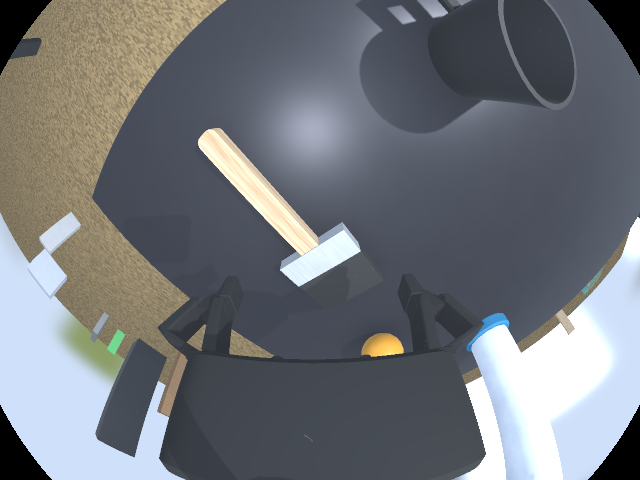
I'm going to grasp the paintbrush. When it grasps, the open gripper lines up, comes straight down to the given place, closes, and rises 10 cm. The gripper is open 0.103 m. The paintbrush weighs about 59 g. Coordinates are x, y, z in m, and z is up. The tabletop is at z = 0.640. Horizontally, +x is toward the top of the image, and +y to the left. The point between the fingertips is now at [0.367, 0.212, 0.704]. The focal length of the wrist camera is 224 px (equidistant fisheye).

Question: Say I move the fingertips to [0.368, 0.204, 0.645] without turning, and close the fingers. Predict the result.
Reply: It's held firmly, and lifts cleanly.
